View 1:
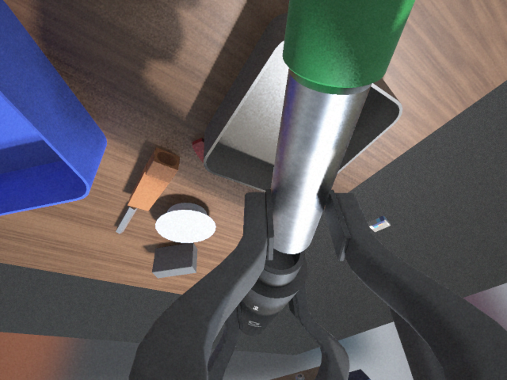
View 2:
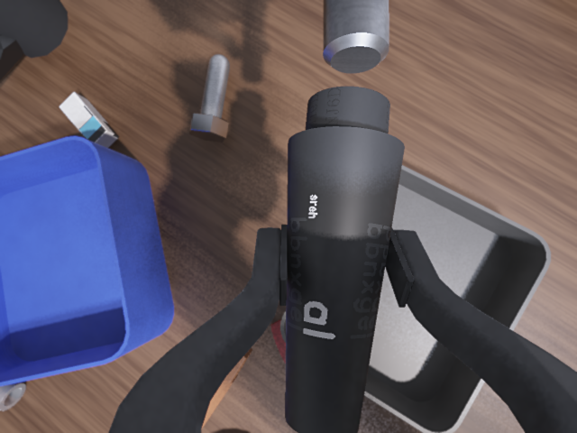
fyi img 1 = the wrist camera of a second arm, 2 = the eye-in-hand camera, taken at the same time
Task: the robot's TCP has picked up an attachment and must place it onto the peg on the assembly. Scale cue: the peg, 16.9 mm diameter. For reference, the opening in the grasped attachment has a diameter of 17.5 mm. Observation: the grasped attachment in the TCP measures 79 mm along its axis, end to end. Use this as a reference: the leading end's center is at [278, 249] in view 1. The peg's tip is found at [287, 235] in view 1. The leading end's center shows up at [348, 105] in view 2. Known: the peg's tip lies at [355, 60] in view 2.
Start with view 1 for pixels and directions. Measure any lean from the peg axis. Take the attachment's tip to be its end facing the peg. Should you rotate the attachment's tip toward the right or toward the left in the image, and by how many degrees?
Toward the left, 4.0°

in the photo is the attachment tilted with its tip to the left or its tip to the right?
right

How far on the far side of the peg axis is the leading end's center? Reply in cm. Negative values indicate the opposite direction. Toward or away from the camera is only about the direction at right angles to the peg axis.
0.05

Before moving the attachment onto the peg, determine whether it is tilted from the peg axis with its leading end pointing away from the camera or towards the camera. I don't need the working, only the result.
Away

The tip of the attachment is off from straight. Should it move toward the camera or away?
toward

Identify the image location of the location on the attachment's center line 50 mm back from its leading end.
[259, 300]

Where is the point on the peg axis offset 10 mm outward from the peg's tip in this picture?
[283, 249]

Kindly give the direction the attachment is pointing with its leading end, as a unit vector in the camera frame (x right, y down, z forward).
[0.13, -0.67, -0.73]

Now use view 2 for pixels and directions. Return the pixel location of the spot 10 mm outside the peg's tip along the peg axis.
[355, 97]

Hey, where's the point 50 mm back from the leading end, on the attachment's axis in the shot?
[331, 298]

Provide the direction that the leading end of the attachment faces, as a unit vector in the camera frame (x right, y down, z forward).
[0.10, -0.99, 0.09]

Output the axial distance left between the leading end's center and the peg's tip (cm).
1.15 cm

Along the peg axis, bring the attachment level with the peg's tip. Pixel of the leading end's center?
[348, 63]

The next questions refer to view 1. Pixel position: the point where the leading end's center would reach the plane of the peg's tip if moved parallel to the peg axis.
[282, 233]

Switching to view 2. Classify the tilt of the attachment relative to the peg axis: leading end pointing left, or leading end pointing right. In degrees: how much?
Right, 4.6 degrees

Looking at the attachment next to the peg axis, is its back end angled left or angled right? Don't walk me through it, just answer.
Left
